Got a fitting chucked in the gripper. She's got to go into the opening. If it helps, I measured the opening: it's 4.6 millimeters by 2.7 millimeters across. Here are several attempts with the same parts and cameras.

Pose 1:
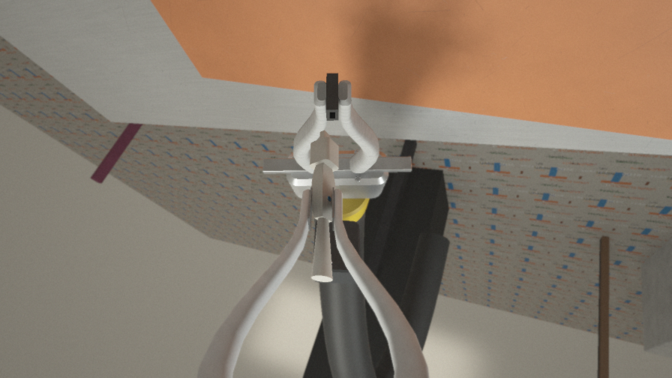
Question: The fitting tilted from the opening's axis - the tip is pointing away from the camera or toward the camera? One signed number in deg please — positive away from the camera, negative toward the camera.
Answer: 0
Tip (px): (324, 133)
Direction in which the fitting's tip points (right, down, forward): [0.00, -0.87, 0.48]

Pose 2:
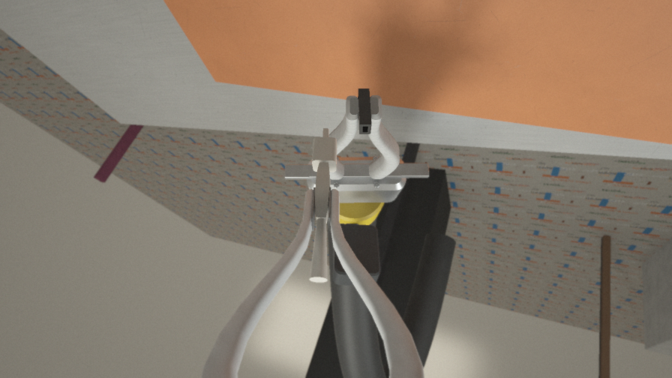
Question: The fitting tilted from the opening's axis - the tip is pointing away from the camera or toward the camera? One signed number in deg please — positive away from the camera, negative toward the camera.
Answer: -3
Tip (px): (326, 131)
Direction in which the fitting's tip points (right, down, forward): [0.03, -0.90, 0.44]

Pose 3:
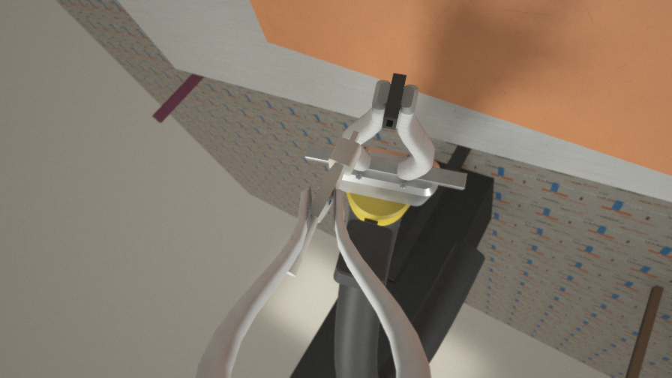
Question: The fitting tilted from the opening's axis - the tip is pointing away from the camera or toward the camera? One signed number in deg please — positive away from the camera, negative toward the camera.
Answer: -3
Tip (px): (356, 133)
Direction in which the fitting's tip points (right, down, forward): [0.41, -0.84, 0.35]

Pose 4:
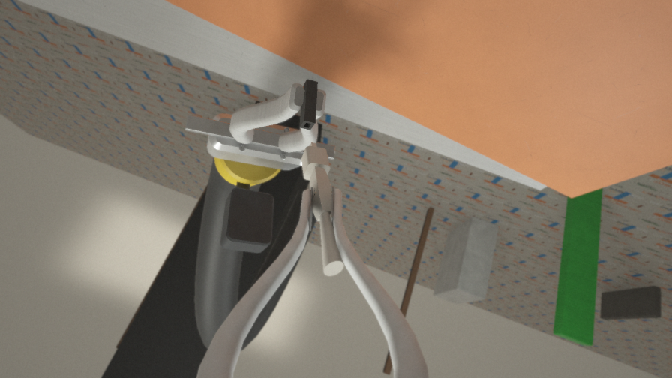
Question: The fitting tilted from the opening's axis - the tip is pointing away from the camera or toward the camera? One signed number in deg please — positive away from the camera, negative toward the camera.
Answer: 25
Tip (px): (312, 146)
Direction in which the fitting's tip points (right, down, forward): [-0.16, -0.72, 0.68]

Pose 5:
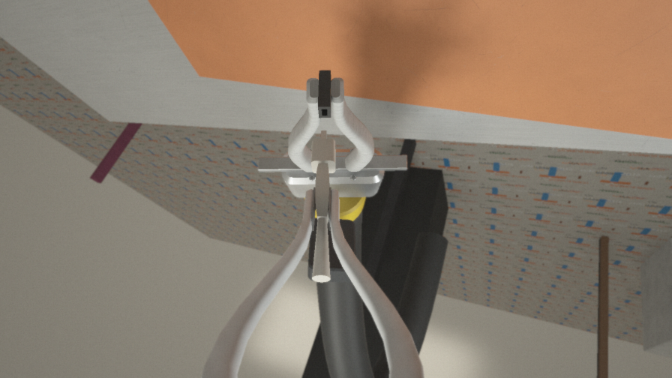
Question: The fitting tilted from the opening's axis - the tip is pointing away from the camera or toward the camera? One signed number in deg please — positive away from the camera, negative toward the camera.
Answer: 0
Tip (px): (324, 133)
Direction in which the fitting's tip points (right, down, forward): [0.00, -0.87, 0.48]

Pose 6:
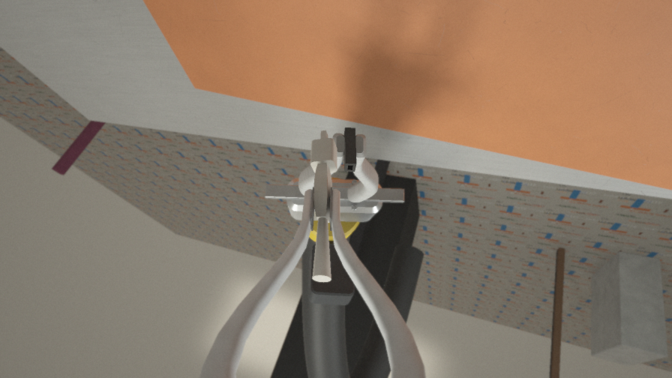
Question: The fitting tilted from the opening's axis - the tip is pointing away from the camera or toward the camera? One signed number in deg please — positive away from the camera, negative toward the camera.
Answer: 0
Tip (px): (324, 133)
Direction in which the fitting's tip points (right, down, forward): [0.00, -0.87, 0.48]

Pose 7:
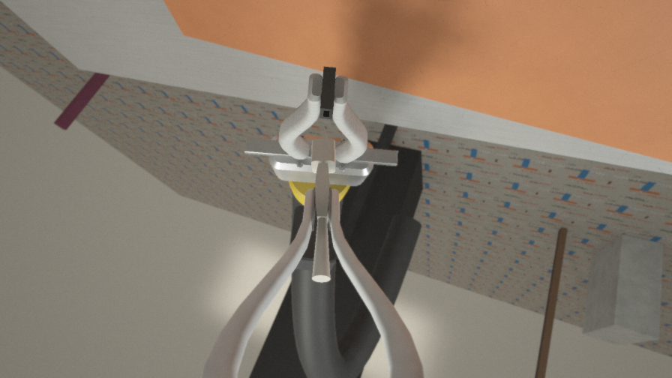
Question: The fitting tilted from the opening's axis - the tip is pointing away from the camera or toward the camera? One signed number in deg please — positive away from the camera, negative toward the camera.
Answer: 5
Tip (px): (324, 133)
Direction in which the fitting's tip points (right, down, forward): [0.00, -0.87, 0.48]

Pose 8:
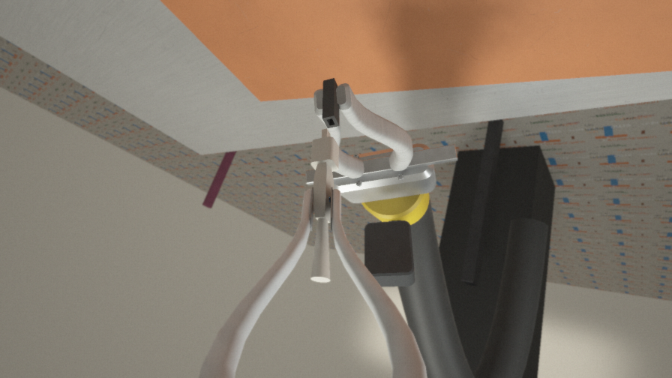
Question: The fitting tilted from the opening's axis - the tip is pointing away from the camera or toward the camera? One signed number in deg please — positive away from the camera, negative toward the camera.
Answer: -2
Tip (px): (326, 131)
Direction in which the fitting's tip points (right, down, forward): [0.02, -0.89, 0.45]
